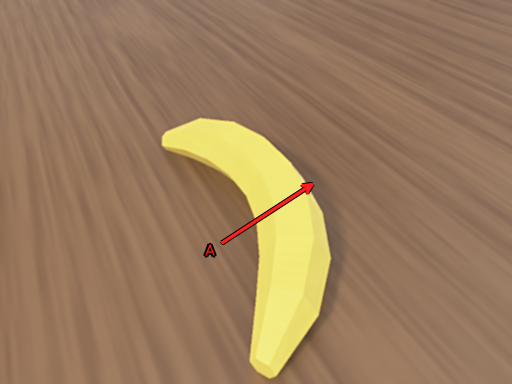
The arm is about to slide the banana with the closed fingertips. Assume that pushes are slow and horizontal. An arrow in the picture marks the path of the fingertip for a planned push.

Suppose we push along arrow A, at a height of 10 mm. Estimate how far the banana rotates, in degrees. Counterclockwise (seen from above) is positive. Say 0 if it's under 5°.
36

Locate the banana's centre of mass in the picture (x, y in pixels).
(257, 193)
